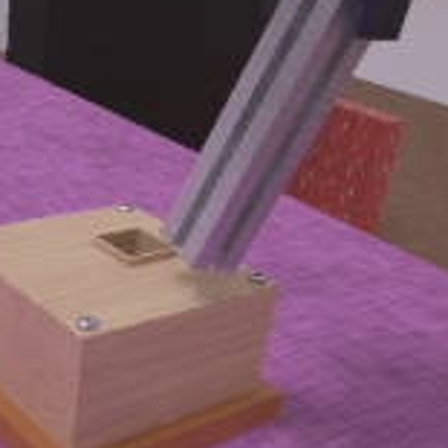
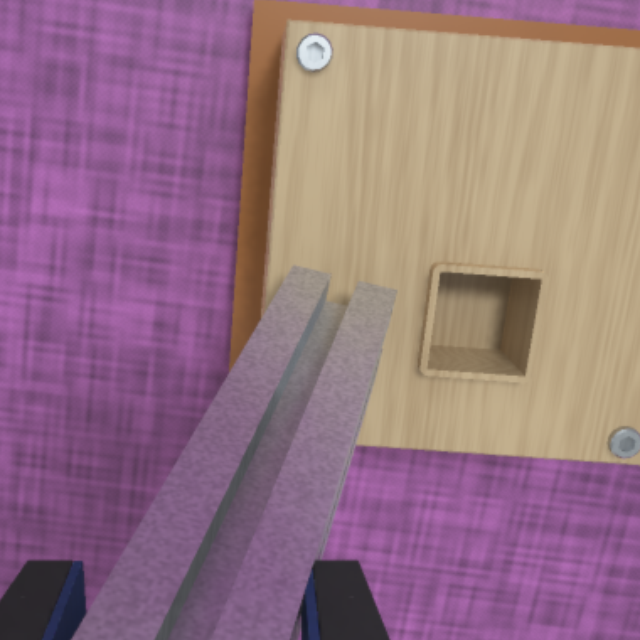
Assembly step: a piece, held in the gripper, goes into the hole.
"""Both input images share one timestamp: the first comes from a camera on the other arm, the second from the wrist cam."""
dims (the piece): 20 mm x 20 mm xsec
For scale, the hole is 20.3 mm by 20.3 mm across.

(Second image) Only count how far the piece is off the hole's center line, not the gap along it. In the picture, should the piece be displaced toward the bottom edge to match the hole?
Yes
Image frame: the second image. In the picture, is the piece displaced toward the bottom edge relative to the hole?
No
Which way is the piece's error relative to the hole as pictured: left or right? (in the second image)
Left
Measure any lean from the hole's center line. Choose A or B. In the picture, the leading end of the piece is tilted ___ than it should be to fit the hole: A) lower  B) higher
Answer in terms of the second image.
B
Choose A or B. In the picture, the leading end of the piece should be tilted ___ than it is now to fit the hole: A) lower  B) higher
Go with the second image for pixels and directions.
A
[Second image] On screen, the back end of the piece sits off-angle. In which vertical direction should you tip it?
Up
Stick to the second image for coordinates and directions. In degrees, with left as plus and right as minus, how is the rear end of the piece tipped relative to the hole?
+15°
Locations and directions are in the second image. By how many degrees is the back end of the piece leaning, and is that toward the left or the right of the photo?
15°, toward the left.
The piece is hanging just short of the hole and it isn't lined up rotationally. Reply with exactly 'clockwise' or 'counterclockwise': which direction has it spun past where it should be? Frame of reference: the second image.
clockwise
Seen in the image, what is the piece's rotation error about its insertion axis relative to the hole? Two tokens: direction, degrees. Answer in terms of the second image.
clockwise 6
